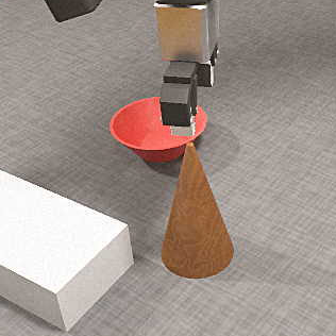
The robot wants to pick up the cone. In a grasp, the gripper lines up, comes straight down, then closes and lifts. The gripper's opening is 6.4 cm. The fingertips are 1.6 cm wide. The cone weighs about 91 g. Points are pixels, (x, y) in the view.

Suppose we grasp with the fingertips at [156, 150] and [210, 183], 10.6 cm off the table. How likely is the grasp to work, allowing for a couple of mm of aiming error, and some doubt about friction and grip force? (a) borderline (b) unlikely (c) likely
b
